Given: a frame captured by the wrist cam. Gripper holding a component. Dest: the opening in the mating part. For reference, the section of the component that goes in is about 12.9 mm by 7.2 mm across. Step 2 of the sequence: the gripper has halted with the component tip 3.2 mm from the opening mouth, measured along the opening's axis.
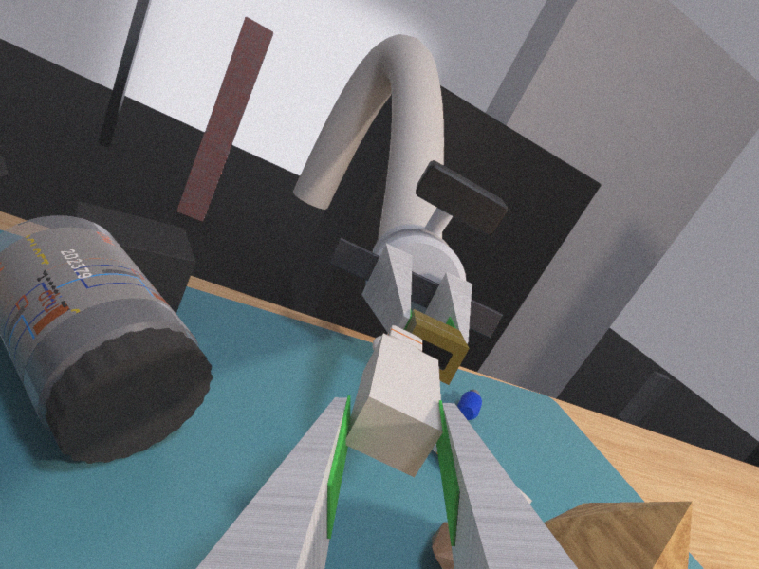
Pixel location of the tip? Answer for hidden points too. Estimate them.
(403, 337)

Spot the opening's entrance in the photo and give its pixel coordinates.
(432, 355)

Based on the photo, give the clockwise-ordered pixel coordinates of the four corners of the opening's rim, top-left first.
(421, 339), (453, 353), (444, 370), (412, 356)

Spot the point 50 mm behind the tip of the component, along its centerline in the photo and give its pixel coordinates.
(395, 409)

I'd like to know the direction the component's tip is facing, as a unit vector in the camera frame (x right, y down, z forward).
[0.10, -0.28, 0.95]

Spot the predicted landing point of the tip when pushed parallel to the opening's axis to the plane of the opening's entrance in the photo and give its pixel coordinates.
(403, 334)

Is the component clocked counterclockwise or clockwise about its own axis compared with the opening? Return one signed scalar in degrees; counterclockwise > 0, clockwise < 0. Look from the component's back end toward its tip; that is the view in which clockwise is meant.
-1

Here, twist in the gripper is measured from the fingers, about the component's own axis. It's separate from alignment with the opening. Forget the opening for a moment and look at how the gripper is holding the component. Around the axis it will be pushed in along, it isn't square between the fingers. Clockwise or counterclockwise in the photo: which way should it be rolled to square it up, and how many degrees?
counterclockwise, 24 degrees

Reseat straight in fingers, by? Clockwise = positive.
-24°

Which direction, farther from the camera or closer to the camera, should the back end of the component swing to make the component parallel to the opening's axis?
Closer

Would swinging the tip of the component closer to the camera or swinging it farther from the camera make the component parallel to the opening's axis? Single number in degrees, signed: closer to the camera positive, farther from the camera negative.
-4

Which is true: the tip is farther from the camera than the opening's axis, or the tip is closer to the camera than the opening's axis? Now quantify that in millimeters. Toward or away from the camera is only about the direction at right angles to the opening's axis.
Closer, 10.3 mm

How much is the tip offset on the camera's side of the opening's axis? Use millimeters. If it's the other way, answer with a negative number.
10.3

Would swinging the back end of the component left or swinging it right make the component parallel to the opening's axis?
Right
